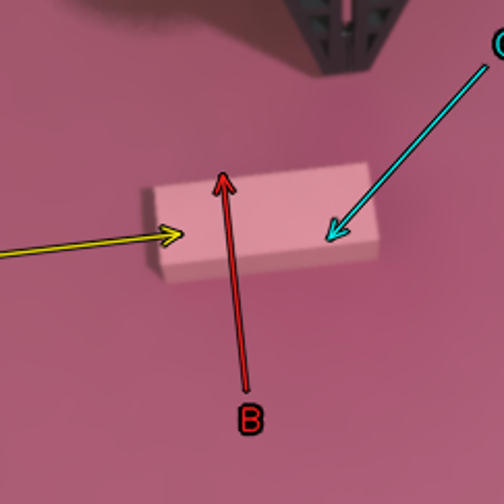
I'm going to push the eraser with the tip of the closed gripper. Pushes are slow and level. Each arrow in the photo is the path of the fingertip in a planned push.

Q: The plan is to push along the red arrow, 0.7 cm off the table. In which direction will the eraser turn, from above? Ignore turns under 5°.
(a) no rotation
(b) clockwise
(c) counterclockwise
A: b
